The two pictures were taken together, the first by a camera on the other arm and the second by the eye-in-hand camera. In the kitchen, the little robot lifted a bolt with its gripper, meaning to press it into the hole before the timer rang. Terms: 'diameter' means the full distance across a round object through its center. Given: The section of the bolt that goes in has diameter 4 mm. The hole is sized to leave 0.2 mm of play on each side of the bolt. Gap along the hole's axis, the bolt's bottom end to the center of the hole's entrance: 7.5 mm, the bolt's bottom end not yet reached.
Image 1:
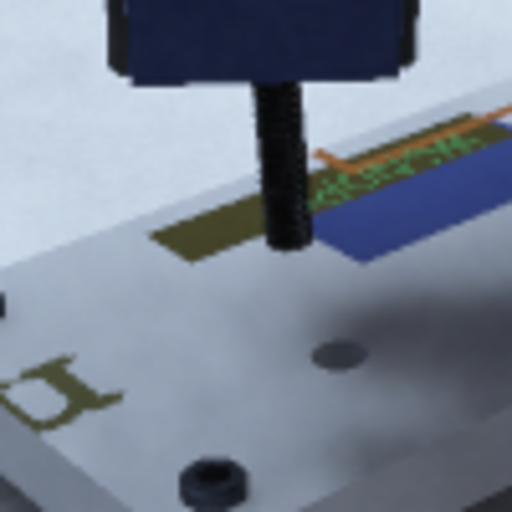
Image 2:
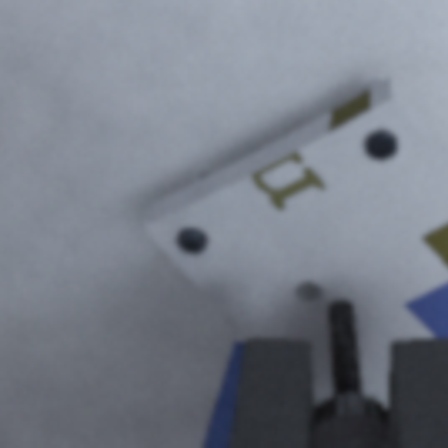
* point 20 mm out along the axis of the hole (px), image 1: (327, 119)
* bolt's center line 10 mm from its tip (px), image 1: (279, 123)

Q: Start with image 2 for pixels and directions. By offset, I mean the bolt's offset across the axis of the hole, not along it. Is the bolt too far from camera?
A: No
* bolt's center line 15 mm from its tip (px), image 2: (346, 373)

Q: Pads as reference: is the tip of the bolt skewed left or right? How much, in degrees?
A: left, 3°
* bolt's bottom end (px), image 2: (341, 307)

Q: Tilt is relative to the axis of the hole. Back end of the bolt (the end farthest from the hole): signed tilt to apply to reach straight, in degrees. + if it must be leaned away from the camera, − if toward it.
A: 2°
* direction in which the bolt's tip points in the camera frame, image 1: [0.08, 0.95, 0.31]
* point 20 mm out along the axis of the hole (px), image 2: (303, 377)
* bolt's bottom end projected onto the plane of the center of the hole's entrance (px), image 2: (341, 277)

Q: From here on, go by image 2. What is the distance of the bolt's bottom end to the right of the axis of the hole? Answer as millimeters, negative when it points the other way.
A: 5

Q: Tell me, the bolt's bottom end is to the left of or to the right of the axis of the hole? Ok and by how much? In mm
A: right, 5 mm

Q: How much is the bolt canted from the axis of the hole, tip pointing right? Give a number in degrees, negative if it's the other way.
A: -3
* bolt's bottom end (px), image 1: (289, 242)
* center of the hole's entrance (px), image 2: (308, 291)
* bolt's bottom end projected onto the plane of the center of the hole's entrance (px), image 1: (294, 326)
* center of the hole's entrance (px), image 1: (339, 355)
